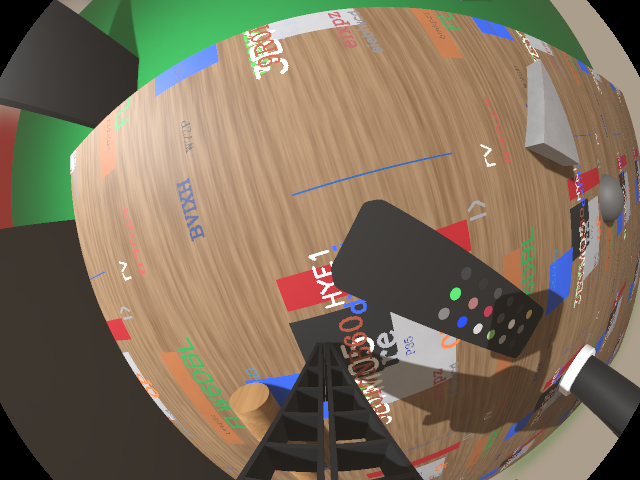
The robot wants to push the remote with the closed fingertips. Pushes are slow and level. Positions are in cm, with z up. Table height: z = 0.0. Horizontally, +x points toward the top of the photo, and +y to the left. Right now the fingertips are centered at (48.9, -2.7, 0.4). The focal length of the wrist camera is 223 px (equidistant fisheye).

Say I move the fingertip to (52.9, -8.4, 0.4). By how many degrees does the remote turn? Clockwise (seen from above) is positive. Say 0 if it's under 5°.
17

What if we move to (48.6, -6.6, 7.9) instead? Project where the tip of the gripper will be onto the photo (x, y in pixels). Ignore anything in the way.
(437, 457)

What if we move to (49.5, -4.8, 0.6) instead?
(361, 342)

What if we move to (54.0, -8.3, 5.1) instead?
(482, 292)

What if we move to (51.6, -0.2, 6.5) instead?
(243, 391)
